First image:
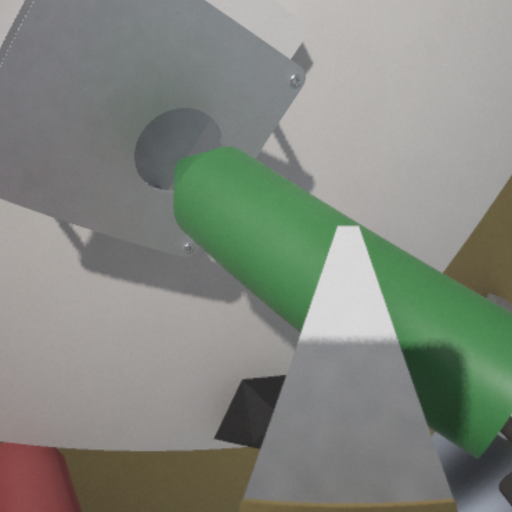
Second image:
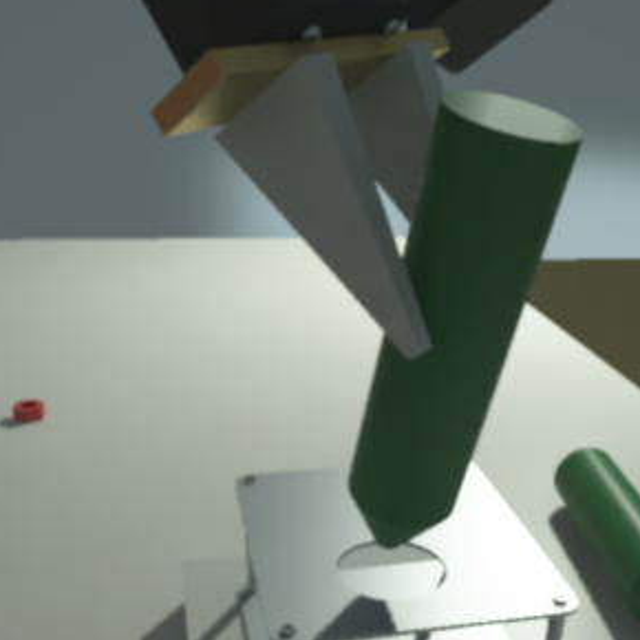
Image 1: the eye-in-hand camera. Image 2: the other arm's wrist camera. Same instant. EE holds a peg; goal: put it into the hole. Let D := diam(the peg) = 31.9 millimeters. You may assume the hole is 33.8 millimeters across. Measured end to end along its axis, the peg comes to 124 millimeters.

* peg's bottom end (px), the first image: (183, 167)
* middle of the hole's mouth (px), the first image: (179, 152)
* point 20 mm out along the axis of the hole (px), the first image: (197, 179)
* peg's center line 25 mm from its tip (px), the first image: (226, 201)
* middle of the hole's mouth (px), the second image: (391, 568)
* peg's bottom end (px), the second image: (387, 540)
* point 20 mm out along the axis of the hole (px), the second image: (395, 511)
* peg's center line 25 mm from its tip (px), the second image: (406, 475)
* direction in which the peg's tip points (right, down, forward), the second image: [-0.21, 0.77, 0.60]
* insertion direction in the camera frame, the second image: [-0.04, 0.89, 0.46]
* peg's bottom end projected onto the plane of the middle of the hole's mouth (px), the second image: (385, 567)
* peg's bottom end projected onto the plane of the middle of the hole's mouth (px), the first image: (175, 155)

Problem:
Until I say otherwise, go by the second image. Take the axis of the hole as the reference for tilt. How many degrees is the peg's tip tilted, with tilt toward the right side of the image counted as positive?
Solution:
-10°

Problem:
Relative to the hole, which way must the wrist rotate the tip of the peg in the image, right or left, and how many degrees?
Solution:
Right, 10 degrees

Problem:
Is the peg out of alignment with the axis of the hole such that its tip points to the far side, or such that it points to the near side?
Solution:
far side

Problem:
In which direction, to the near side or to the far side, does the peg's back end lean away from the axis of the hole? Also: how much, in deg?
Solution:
10° to the near side

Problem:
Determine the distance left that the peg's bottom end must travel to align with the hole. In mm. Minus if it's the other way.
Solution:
-1.8

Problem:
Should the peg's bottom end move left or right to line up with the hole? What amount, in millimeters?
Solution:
1.8 mm right
